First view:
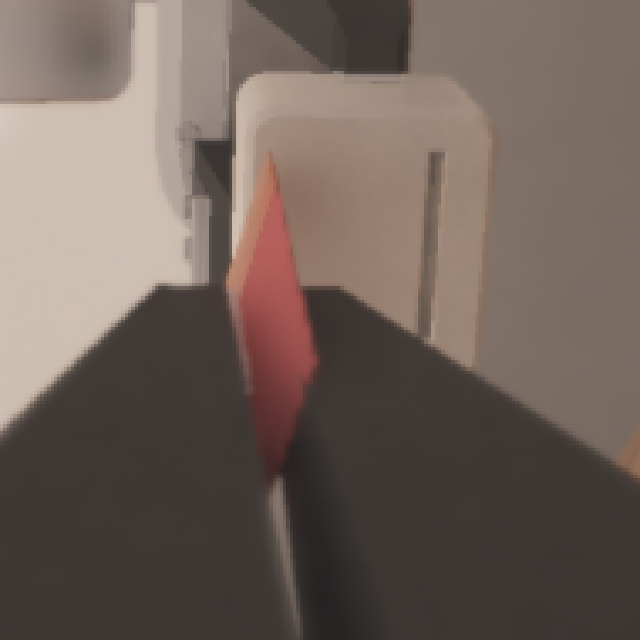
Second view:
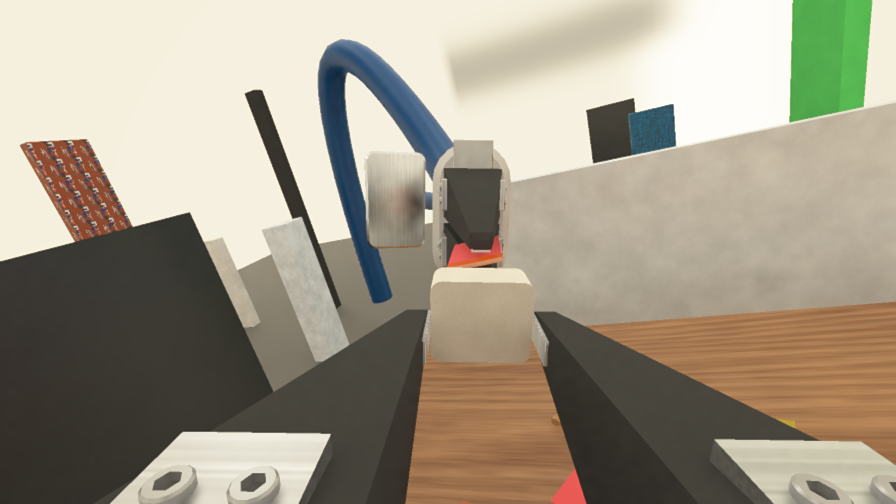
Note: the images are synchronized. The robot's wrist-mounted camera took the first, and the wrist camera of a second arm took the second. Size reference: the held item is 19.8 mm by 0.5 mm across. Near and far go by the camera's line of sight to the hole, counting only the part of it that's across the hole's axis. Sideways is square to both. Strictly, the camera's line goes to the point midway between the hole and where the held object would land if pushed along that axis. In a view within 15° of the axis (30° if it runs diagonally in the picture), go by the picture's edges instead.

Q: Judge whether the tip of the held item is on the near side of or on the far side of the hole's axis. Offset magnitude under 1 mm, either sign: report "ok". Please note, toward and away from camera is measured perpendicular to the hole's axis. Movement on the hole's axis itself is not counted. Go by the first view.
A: Near side
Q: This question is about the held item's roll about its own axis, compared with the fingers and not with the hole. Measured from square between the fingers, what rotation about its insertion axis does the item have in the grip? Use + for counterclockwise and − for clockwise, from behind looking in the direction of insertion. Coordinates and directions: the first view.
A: -14.0°
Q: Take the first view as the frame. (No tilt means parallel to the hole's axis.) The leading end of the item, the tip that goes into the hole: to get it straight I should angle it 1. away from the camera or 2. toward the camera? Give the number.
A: 1
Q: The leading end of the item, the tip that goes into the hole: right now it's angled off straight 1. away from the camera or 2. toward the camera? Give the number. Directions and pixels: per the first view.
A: 2
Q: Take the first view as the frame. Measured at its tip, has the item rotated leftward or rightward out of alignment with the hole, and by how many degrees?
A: Rightward, 1.7°
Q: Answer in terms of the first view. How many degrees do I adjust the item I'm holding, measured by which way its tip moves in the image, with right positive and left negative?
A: -1.7°
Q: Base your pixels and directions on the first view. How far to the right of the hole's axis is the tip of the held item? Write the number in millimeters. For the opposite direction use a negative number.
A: -18
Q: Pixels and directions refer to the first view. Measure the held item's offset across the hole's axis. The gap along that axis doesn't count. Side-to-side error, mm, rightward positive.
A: -18 mm
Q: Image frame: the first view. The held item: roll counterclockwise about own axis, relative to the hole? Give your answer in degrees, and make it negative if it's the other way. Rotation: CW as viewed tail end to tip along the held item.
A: -14.0
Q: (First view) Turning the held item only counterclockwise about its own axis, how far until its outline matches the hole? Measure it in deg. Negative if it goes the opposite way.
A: +14.0
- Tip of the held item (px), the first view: [242, 236]
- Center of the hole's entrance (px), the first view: [431, 247]
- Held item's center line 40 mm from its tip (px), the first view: [271, 464]
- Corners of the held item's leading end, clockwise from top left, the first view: [266, 152], [271, 153], [220, 316], [215, 315]
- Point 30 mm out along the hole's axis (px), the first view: [507, 380]
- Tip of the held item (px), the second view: [474, 266]
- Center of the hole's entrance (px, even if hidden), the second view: [476, 322]
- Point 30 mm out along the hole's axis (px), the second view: [472, 292]
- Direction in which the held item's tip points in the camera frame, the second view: [-0.07, 0.25, -0.96]
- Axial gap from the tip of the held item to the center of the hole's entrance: 1 mm
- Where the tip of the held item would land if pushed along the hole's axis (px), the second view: [474, 267]
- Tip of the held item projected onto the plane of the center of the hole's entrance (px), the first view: [242, 232]
